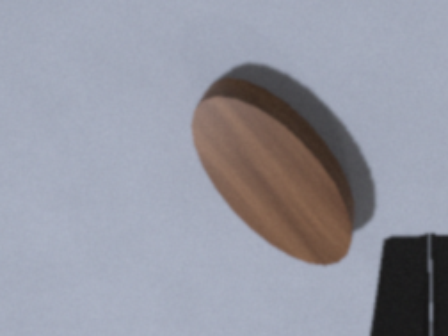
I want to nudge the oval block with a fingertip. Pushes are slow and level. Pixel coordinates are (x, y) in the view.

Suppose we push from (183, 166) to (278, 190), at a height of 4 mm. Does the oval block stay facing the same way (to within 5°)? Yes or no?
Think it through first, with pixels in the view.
In the view, it goes mostly right.
The center of mass is at (278, 174). Projected to the push's height, it's at (280, 168).
The push's line passes below the center of mass.
Pushing right, below the center of mass, turns it counterclockwise.
Answer: No
